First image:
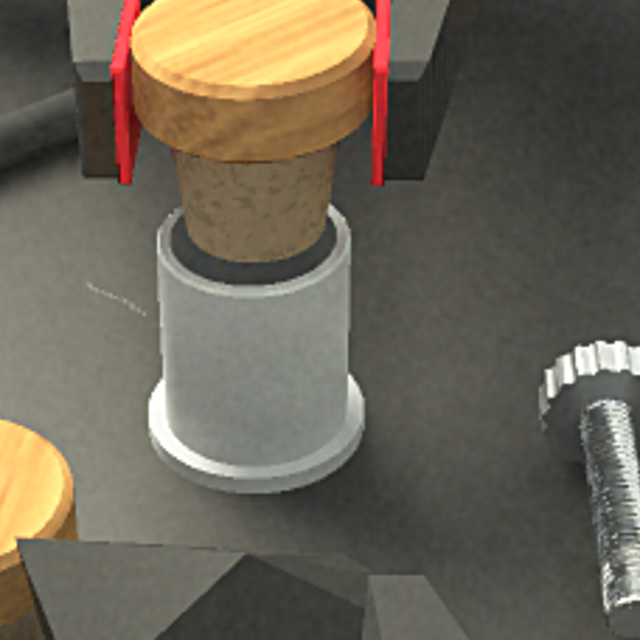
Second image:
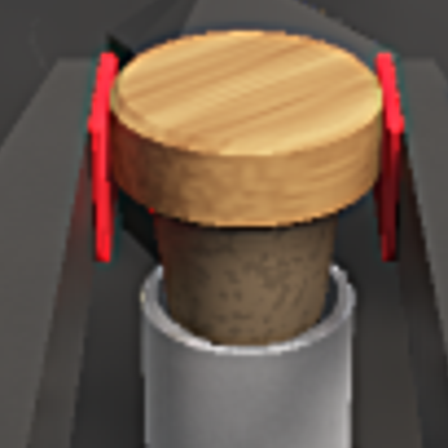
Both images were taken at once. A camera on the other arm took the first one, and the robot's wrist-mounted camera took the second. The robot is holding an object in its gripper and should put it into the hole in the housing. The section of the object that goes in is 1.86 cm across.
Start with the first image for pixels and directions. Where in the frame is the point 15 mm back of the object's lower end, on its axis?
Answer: (254, 104)
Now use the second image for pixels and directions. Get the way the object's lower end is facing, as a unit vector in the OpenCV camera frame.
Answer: [0.00, 0.89, 0.46]
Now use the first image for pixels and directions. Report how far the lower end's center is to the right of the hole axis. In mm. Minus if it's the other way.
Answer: 0.3
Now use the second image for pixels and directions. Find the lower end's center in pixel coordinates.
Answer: (245, 303)
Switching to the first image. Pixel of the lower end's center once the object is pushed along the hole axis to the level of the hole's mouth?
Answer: (255, 223)
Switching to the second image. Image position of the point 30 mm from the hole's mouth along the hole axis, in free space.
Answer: (247, 17)
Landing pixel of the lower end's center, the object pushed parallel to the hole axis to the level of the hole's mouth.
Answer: (245, 305)
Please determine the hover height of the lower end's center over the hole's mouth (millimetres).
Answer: 0.1
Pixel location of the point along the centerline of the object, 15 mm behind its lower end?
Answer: (245, 171)
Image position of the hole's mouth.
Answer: (247, 291)
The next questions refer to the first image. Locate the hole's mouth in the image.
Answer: (253, 236)
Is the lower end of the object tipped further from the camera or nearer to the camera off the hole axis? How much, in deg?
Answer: 0 degrees
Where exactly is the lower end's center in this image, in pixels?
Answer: (255, 222)
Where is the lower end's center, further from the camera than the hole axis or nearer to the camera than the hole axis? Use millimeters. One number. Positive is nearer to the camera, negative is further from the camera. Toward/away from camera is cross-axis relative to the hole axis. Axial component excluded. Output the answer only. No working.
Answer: -2.6
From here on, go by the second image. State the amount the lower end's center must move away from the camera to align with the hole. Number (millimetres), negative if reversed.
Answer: 2.6
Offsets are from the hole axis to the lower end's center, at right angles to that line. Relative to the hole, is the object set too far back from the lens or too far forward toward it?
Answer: Too far forward toward the lens, 2.6 mm.
